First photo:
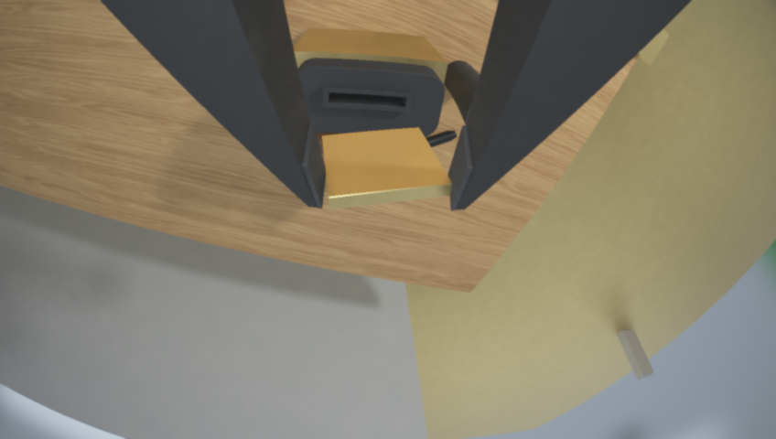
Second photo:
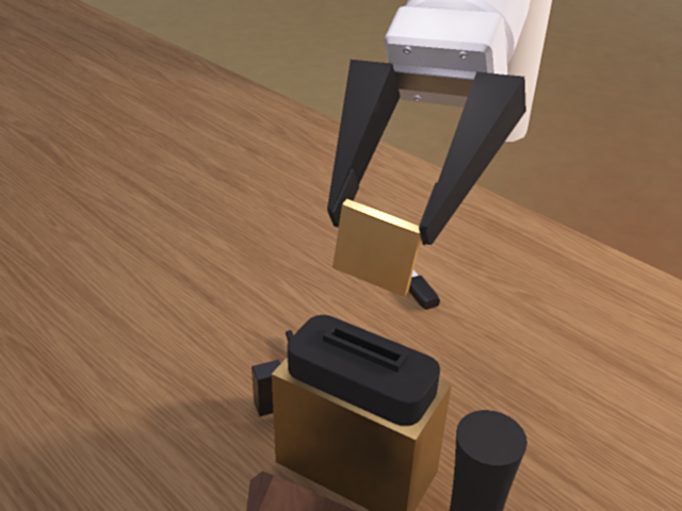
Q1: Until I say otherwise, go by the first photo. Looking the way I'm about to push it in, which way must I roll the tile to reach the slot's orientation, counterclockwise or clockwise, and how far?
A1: Clockwise, 6°.

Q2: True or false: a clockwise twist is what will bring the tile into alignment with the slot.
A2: True

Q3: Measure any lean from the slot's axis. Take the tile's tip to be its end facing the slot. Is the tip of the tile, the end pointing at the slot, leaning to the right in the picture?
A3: No

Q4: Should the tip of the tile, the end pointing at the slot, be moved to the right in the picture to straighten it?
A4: Yes

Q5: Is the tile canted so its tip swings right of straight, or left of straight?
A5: Left

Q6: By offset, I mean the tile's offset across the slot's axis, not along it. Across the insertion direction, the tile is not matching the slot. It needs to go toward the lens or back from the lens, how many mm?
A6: Back from the lens, 1 mm.

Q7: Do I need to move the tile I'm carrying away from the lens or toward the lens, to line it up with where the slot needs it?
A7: I need to move it away from the lens.

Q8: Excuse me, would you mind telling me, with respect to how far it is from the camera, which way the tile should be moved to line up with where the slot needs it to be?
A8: Farther from the camera
